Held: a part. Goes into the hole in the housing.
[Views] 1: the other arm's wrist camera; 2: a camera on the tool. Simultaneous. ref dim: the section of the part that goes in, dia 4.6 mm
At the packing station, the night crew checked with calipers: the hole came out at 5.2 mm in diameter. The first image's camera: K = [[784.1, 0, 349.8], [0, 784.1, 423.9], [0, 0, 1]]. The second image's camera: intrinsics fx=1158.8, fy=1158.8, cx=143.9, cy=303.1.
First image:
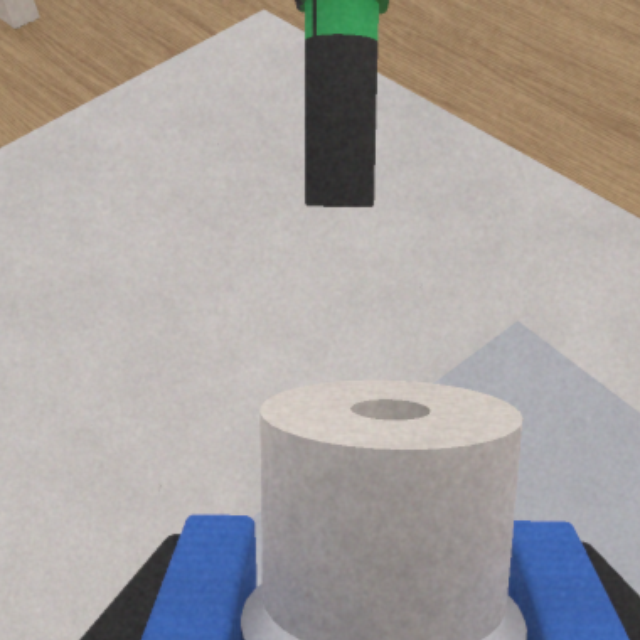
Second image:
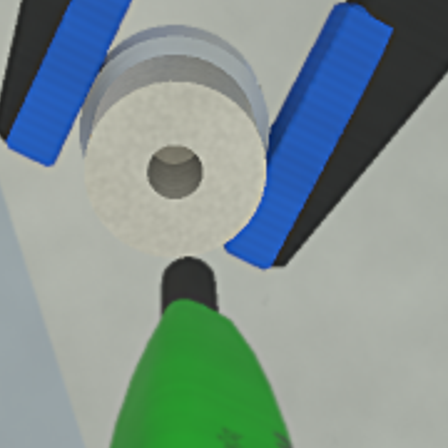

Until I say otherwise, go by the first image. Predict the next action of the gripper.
Shift the part 3.7 mm to the right and 4.7 mm nearer to the camera. Then slide it straight in.
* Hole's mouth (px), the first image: (390, 409)
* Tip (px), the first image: (339, 206)
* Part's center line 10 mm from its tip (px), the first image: (341, 43)
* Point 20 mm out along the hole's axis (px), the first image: (402, 78)
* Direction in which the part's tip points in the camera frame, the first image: [-0.02, 0.96, 0.27]
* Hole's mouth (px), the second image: (175, 172)
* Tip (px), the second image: (188, 281)
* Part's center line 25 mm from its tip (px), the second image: (194, 425)
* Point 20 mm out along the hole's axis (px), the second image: (176, 244)
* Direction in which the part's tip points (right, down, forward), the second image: [0.02, -0.39, 0.92]
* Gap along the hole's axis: 12.6 mm
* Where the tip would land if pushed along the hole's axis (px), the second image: (186, 232)
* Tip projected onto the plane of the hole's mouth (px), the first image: (336, 390)
